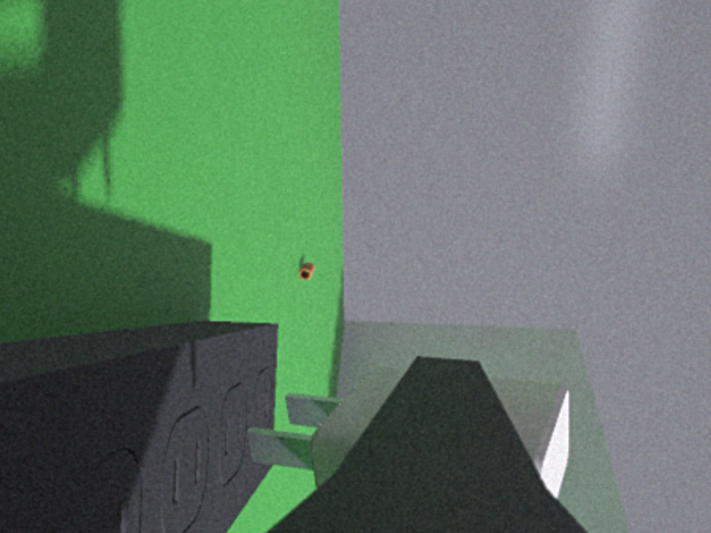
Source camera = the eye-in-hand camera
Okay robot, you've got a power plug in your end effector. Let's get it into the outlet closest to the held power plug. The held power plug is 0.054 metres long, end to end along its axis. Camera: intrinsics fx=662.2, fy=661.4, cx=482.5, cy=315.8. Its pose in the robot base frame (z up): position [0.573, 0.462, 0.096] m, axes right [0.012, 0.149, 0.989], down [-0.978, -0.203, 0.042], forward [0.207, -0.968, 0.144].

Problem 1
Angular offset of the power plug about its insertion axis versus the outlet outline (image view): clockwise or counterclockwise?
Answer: counterclockwise
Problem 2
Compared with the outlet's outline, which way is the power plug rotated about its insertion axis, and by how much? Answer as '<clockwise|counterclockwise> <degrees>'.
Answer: counterclockwise 22.6
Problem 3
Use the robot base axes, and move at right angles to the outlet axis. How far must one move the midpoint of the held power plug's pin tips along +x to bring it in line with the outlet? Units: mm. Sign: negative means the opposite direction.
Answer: -8
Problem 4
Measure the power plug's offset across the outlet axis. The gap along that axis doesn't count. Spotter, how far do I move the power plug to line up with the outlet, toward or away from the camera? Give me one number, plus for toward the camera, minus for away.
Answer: +2 mm
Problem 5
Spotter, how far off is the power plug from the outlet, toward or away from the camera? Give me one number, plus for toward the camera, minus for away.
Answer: -2 mm
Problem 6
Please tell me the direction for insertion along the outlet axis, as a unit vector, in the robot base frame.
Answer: [0.00, 0.00, -1.00]
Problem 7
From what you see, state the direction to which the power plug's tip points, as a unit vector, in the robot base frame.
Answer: [0.11, -0.39, -0.92]
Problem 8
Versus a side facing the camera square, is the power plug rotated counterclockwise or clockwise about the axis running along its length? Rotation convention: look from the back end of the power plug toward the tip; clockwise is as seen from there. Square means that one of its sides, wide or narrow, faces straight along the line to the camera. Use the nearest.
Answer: counterclockwise
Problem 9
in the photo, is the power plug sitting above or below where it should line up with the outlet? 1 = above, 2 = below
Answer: 1
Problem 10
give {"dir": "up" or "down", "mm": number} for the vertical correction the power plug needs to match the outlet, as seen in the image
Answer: {"dir": "down", "mm": 8}
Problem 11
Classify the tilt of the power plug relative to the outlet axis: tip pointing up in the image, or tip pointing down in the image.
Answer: up
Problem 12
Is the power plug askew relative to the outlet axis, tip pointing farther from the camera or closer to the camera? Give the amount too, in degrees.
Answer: 23.0° farther
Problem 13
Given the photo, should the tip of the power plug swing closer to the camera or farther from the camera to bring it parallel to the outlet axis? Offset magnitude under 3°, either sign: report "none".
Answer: closer
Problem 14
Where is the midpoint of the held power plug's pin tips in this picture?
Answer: [270, 425]
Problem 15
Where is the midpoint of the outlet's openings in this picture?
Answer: [187, 471]
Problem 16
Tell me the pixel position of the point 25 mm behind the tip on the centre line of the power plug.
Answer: [393, 441]
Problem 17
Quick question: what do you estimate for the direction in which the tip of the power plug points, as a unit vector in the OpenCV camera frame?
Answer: [-0.96, -0.07, 0.27]
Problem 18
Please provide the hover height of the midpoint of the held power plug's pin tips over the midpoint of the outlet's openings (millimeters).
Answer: 13
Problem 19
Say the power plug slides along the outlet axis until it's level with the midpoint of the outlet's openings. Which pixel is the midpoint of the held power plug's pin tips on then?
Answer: [195, 424]
